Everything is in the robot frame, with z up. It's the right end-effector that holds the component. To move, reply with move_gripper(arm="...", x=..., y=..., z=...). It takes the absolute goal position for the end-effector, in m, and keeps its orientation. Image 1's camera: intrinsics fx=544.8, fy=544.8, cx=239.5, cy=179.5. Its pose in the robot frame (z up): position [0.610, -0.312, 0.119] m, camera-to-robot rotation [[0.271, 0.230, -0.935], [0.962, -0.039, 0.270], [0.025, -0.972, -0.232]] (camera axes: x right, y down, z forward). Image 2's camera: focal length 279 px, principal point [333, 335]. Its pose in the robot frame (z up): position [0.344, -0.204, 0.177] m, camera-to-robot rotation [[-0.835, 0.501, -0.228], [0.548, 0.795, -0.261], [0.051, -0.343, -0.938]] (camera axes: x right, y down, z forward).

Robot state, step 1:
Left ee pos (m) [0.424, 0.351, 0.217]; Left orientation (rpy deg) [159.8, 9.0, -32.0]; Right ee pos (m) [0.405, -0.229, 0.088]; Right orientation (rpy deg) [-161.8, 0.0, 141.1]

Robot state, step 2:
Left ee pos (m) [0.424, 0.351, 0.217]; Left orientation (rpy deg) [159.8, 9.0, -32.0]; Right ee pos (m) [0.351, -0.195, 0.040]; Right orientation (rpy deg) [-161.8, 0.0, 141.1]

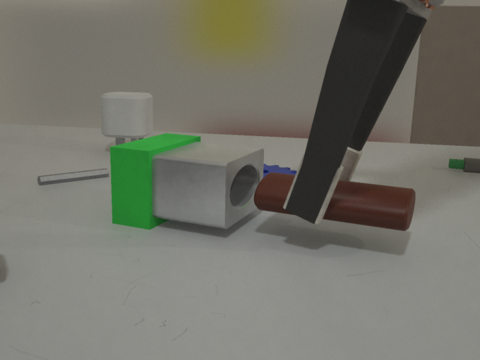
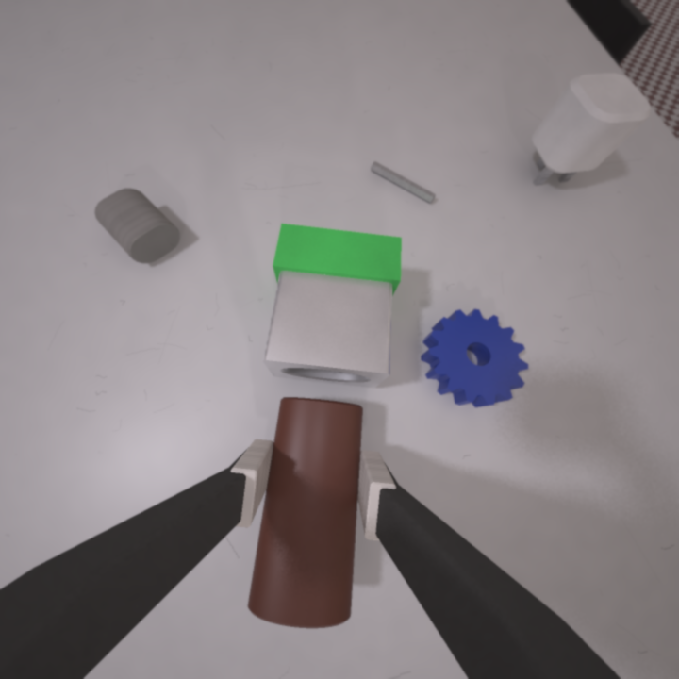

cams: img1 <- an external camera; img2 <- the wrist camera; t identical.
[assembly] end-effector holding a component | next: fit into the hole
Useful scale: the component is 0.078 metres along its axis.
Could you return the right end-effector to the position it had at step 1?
move_gripper(arm="right", x=0.405, y=-0.229, z=0.088)
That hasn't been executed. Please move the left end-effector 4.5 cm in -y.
move_gripper(arm="left", x=0.424, y=0.306, z=0.217)
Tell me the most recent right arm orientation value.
[-161.8, 0.0, 141.1]
